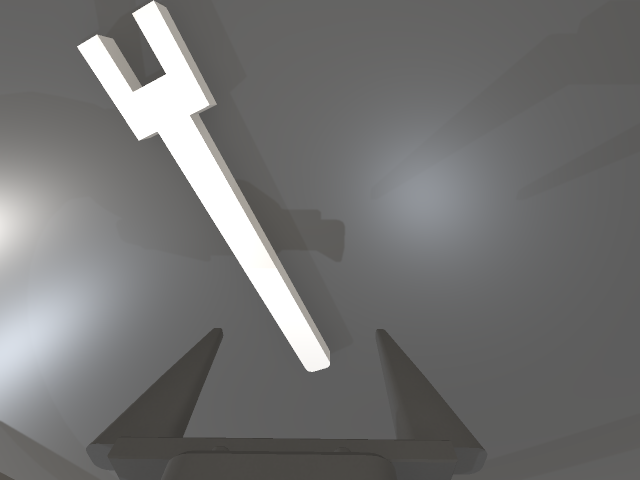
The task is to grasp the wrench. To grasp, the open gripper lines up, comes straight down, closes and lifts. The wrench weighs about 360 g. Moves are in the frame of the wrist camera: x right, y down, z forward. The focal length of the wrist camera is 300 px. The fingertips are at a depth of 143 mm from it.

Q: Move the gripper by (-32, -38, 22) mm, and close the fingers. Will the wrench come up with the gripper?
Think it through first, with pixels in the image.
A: Open fingertips: (177, 251) and (309, 252)
Their height above the table: 13 mm
Way in: clear.
Between the pads: nothing. They close 3 mm short of it.
Answer: No.
